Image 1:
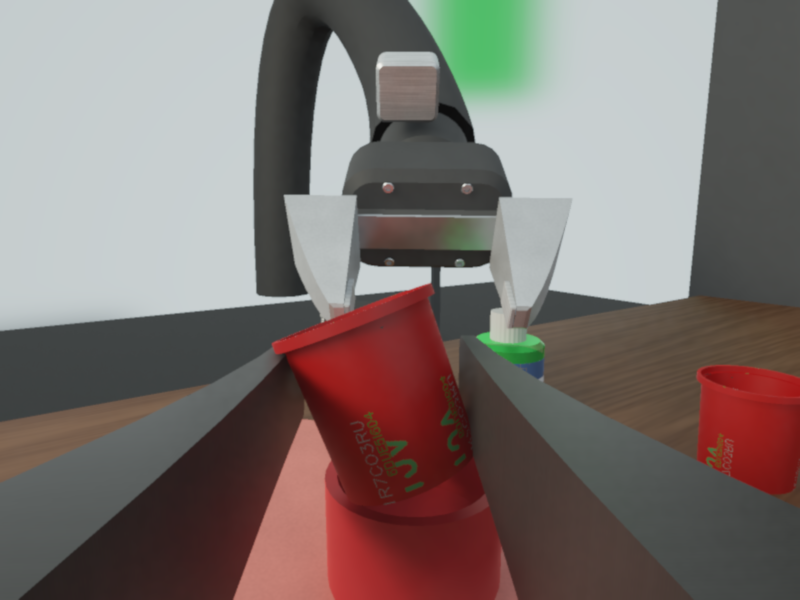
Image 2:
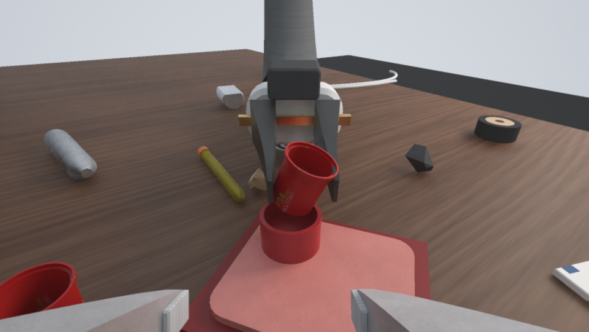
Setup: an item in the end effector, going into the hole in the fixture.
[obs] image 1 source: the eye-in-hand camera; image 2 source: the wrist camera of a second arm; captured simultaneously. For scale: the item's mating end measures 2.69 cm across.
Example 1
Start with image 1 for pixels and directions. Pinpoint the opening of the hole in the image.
(413, 470)

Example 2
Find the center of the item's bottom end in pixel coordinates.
(411, 465)

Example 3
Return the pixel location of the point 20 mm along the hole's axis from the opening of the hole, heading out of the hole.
(414, 380)

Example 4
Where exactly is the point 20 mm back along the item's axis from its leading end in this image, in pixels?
(374, 370)

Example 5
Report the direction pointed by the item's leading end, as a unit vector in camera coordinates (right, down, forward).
[0.36, 0.93, 0.04]

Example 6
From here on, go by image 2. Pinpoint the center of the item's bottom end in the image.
(291, 199)

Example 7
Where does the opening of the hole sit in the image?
(290, 213)

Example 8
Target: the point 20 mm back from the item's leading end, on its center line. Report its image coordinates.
(304, 174)

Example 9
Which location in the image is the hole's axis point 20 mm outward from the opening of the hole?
(290, 185)

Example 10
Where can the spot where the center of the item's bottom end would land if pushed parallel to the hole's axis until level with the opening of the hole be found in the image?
(291, 205)

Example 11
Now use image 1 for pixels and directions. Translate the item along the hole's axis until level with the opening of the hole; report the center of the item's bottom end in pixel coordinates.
(411, 490)

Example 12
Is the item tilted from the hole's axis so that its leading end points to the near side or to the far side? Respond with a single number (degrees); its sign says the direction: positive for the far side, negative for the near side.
-7

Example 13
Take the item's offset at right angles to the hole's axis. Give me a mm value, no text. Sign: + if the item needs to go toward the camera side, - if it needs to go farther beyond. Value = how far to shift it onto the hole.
-8

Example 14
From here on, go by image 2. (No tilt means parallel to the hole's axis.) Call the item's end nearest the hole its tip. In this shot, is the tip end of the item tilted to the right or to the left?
It's tilted to the left.

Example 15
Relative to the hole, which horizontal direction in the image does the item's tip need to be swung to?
Right
